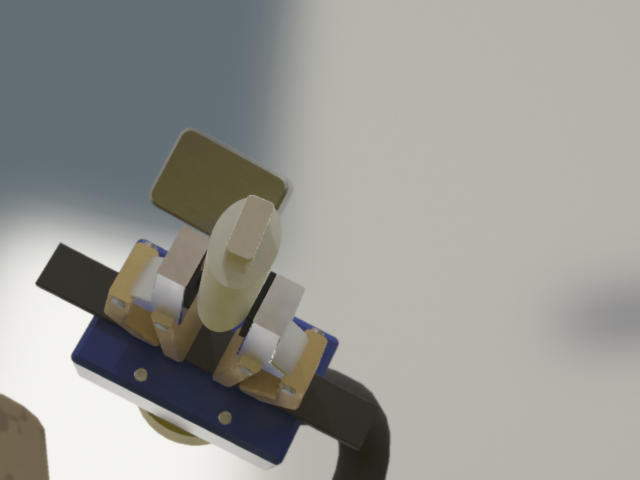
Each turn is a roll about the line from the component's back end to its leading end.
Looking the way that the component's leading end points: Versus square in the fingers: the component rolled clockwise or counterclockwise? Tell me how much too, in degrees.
5 degrees clockwise
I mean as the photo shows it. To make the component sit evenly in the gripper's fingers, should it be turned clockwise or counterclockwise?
Clockwise
